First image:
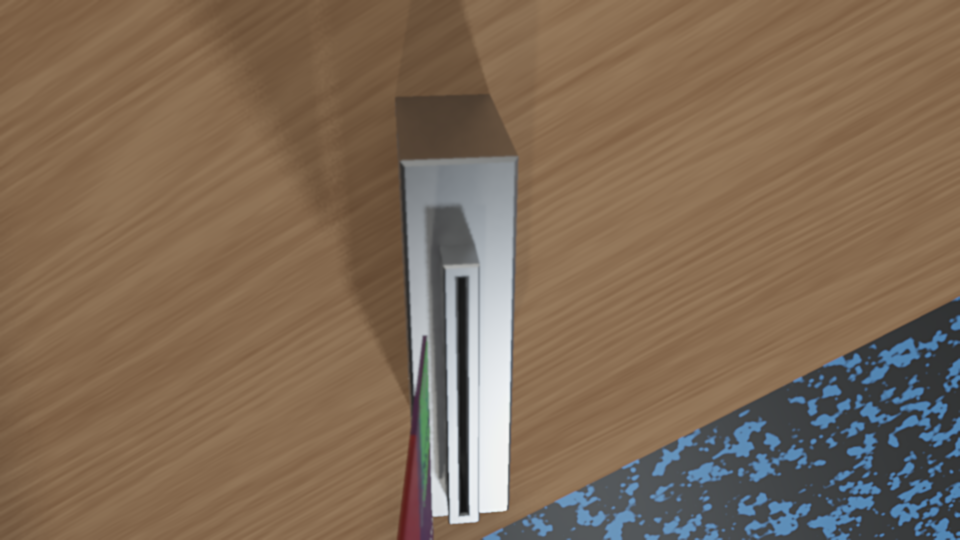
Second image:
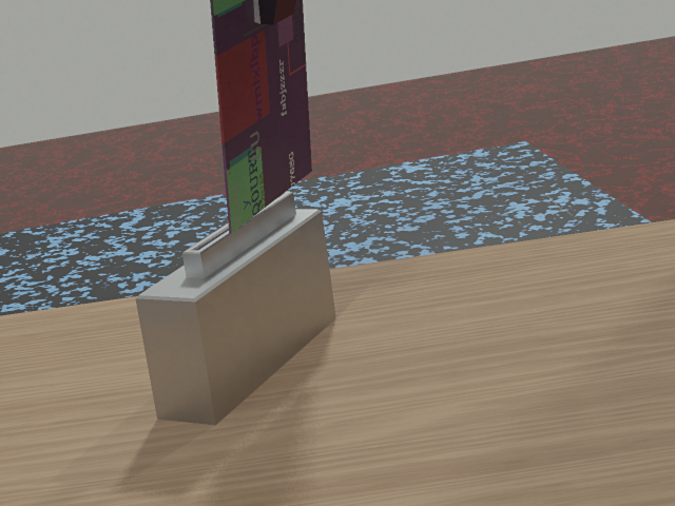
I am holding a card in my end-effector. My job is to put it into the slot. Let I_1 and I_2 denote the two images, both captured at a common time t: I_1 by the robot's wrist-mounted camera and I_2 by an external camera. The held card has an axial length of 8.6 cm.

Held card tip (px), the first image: (428, 460)
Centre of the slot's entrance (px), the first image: (463, 406)
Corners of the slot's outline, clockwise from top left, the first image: (457, 282), (466, 282), (467, 511), (460, 512)
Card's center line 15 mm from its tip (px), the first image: (424, 516)
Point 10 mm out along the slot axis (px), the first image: (468, 442)
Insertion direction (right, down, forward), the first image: [-0.11, -0.46, 0.88]
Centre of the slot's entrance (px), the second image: (240, 220)
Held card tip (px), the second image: (272, 201)
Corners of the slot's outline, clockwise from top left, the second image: (194, 248), (278, 194), (282, 194), (198, 248)
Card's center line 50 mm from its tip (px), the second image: (262, 44)
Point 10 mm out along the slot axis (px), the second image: (235, 189)
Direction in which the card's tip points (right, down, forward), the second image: [0.04, 0.91, 0.41]
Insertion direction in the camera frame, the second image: [0.12, 0.94, 0.32]
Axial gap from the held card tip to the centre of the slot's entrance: 3.2 mm
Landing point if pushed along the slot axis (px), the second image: (274, 211)
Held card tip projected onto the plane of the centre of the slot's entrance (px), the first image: (427, 448)
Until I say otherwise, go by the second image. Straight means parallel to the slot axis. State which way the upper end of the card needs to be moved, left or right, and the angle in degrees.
Left, 4 degrees
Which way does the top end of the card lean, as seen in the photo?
Right
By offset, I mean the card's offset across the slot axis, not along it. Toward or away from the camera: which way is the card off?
Away from the camera
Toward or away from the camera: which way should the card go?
Toward the camera
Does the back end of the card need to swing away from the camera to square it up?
Yes
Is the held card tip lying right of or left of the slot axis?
Right
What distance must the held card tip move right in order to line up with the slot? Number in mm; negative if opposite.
-10.7
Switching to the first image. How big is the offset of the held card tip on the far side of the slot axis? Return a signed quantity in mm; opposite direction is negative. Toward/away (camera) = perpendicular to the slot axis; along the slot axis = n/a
8.8
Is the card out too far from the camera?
Yes
